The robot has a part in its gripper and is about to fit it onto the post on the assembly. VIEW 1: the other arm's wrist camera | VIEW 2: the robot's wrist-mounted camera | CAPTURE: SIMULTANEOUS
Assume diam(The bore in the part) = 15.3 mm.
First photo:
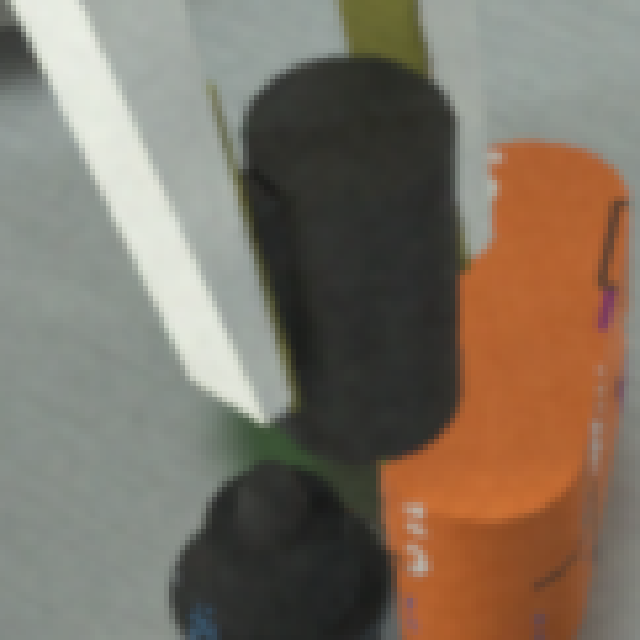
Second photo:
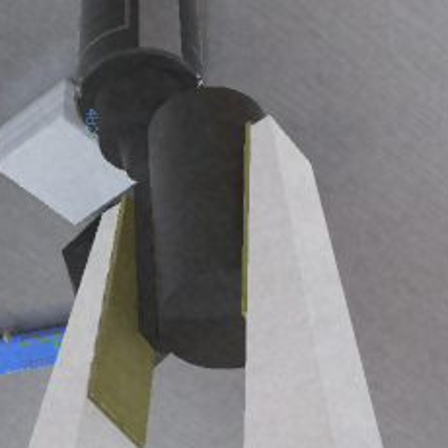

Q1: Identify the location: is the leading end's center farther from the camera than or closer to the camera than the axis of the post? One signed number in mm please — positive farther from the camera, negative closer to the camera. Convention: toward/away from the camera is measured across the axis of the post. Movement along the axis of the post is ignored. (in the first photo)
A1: 8.0

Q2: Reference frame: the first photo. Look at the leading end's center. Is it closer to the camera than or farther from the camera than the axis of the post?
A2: Farther
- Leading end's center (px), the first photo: (365, 392)
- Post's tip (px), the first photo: (268, 478)
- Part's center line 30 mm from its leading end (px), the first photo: (350, 149)
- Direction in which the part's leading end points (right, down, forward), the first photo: [-0.02, 0.66, 0.75]
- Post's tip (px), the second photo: (141, 171)
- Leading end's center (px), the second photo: (208, 132)
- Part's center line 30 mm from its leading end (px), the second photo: (228, 303)
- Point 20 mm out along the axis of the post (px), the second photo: (142, 283)
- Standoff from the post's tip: 0.4 mm
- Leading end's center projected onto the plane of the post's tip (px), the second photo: (207, 130)
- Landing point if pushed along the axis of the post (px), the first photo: (365, 395)
